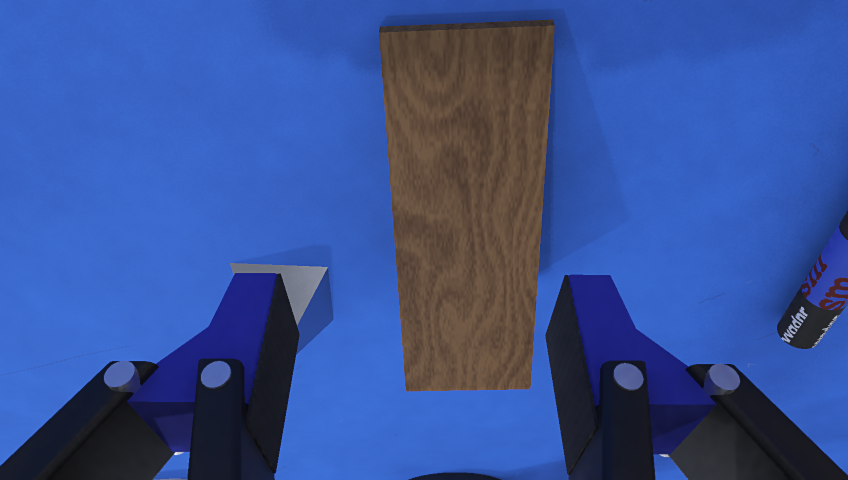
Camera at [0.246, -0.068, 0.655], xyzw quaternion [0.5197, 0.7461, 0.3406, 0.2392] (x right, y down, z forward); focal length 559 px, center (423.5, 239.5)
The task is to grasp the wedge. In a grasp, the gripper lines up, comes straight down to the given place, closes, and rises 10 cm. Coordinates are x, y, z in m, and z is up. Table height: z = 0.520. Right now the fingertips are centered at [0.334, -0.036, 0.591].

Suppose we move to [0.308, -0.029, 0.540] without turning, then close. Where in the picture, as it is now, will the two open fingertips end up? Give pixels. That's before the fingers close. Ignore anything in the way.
[377, 66] and [605, 67]

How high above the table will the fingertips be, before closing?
0.020 m

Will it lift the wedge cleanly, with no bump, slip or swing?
No.
